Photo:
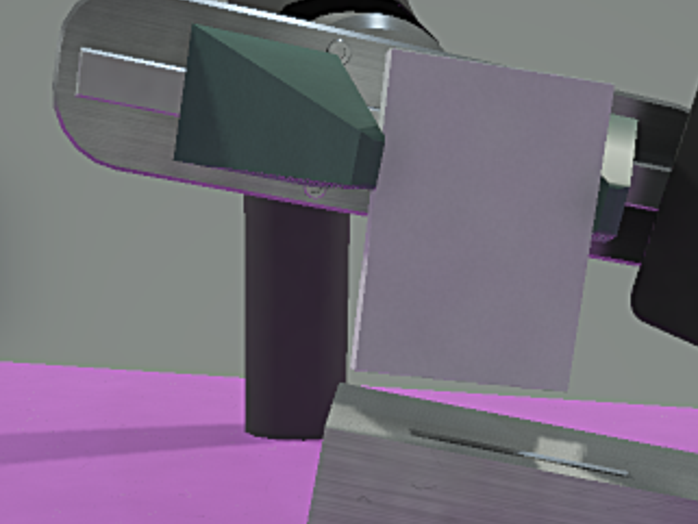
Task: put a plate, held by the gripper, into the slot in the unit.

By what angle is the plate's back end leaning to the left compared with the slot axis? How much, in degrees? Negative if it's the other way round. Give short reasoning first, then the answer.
Leading end at (460, 380)
30 mm back along its center line: (485, 190)
If it were straight, that would be at (500, 192)
The difference has a component of 14.9 px to the left
At about 6.4 px/mm, that's 14.9 / 6.4 = 2.3 mm
Its back end leans asin(2.3 / 30) = 4° that way, so its leading end points to the right
Final answer: 4

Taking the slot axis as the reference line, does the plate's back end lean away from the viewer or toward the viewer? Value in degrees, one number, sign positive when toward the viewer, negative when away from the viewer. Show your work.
If it were straight, the plate would be seen about 83° from end-on
It's seen about 84° from end-on
Its back end leans 84 - 83 = 1° away from the viewer, so its leading end points toward the viewer
Final answer: -1

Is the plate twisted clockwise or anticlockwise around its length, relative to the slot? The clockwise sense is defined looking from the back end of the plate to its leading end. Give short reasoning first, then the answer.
Across its leading end, its midline runs from (352, 369) to (563, 390)
Matched to the slot, that would run from (350, 366) to (568, 393)
So it's rolled about 12° anticlockwise
Final answer: anticlockwise

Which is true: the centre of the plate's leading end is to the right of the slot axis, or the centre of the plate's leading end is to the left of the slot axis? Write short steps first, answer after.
Leading end at (460, 380), slot at (521, 453)
Gap along the axis ≈ 9.8 mm
Pushed straight in, it lands at (447, 438)
Its miss has a component of 75.1 px to the left
Scale that way ≈ 6.13 px/mm
Offset = 75.1 / 6.13 = 12.3 mm
Final answer: left
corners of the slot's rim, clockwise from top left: (412, 429), (626, 471), (631, 478), (412, 435)
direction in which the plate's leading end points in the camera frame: [-0.12, 0.97, 0.21]
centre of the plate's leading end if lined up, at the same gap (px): (534, 395)
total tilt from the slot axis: 5°
